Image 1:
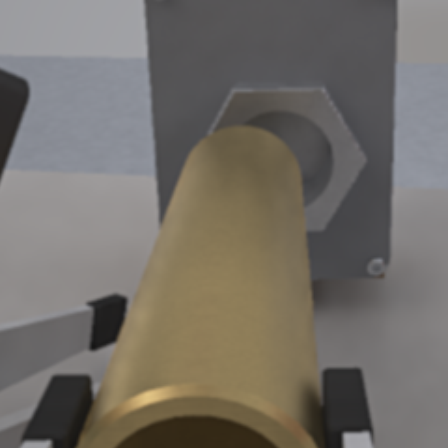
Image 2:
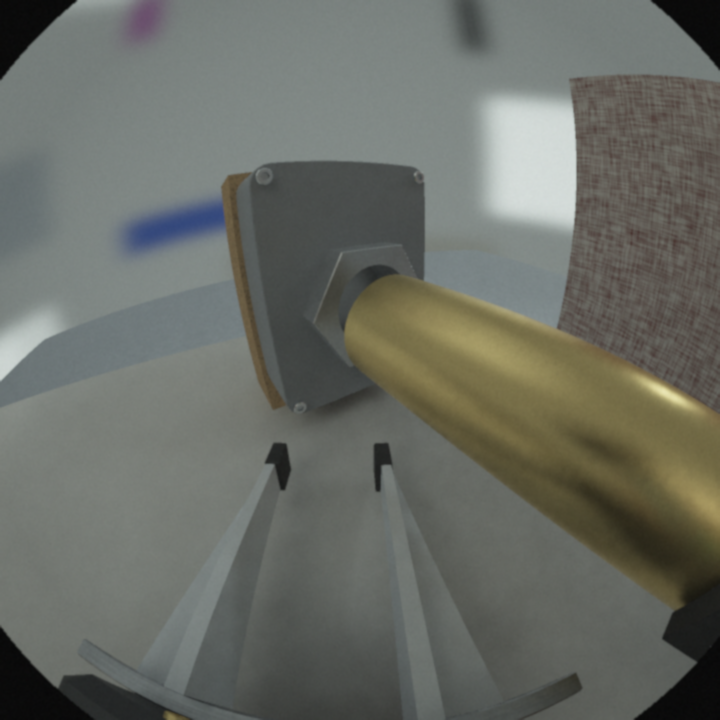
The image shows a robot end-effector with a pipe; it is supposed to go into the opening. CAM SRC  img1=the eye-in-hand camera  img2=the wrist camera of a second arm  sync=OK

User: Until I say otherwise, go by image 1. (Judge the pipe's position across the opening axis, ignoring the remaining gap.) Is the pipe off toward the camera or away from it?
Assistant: toward

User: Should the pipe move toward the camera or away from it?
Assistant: away

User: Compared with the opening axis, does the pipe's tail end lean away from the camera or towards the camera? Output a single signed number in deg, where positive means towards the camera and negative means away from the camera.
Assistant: 0

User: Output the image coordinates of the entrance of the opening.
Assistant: [279, 163]

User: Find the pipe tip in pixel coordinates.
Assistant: [242, 183]

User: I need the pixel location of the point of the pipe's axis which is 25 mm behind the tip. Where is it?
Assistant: [237, 215]

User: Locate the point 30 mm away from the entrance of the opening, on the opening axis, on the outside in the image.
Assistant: [280, 195]

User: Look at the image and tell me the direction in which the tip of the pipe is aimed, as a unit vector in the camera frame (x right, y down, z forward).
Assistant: [-0.03, -0.28, 0.96]

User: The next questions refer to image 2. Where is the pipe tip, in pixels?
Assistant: [390, 326]

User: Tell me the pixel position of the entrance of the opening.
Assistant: [375, 306]

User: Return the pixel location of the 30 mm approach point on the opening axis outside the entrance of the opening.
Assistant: [424, 329]

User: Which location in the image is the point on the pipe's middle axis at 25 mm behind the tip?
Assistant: [445, 356]

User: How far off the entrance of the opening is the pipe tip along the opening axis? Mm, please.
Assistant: 25.1 mm

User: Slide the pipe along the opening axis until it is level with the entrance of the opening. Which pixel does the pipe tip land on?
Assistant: [352, 307]

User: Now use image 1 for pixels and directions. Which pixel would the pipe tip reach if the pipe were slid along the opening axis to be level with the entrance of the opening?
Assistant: [245, 156]
